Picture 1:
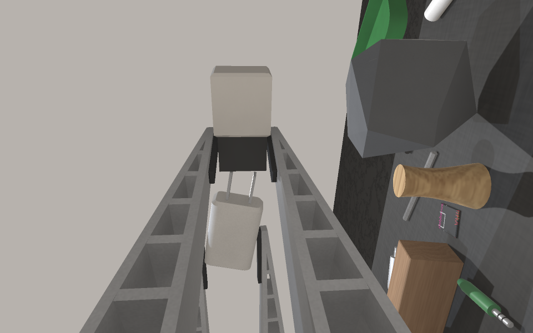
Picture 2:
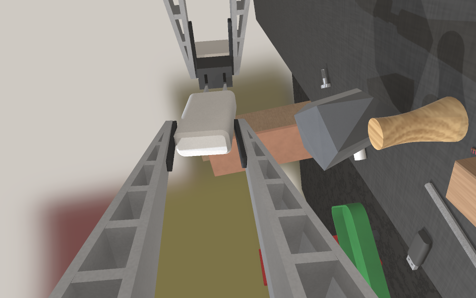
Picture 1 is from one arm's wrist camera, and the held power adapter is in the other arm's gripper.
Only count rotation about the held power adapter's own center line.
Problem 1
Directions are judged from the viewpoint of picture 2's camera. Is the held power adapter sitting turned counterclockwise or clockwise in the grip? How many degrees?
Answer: 9.6 degrees counterclockwise
